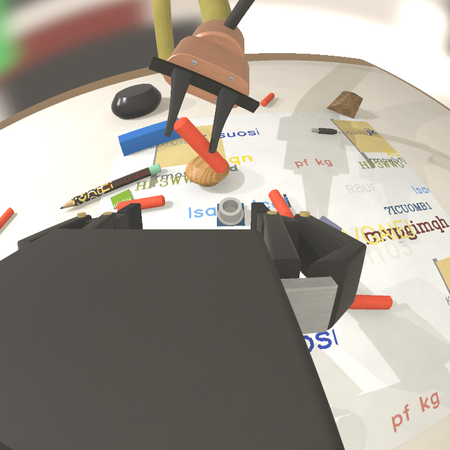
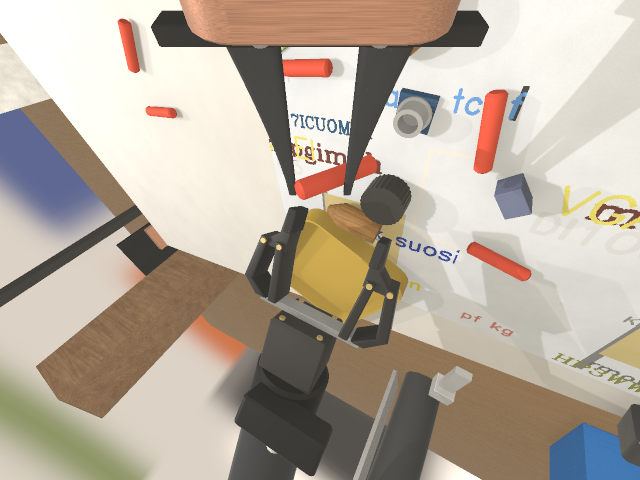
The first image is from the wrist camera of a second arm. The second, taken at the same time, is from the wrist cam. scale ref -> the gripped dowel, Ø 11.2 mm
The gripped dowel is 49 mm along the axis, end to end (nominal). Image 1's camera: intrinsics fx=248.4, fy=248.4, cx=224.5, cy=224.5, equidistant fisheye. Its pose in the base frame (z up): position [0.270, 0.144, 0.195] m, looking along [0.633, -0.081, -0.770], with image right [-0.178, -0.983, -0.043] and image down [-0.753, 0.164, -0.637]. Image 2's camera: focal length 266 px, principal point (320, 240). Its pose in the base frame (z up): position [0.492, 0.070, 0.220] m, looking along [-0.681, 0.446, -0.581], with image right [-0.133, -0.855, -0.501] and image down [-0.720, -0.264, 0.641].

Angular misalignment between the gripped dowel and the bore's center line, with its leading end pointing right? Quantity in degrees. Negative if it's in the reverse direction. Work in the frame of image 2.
31

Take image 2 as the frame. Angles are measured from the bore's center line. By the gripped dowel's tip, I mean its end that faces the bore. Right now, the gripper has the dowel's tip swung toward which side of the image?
Right

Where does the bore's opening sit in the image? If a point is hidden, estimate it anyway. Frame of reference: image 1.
(230, 206)

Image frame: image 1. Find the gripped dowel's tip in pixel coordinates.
(222, 168)

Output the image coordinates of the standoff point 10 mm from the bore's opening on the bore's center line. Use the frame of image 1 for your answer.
(230, 199)

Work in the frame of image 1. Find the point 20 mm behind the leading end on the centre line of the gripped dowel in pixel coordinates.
(206, 151)

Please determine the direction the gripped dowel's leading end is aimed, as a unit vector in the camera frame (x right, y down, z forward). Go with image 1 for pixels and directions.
[0.56, 0.48, 0.68]

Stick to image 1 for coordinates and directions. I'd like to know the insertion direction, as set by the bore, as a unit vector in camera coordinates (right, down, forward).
[0.04, 0.52, 0.85]

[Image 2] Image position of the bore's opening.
(407, 124)

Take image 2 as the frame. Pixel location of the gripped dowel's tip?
(373, 163)

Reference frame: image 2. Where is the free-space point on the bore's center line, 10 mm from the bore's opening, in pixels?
(402, 132)

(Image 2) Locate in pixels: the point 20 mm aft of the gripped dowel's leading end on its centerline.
(344, 174)

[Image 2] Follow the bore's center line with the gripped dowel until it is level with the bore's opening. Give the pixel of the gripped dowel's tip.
(401, 121)

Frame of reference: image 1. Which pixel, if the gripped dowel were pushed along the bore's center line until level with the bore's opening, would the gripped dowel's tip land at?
(225, 205)

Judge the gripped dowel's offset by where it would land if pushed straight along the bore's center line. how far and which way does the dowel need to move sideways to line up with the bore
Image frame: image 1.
4 mm right
